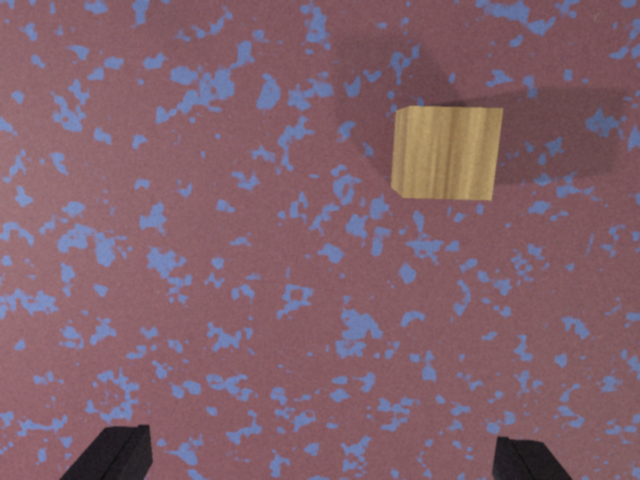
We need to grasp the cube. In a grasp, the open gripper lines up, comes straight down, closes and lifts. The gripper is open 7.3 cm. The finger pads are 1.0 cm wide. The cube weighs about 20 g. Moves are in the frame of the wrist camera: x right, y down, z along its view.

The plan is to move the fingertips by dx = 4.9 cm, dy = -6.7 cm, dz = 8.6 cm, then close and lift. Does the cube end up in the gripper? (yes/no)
yes
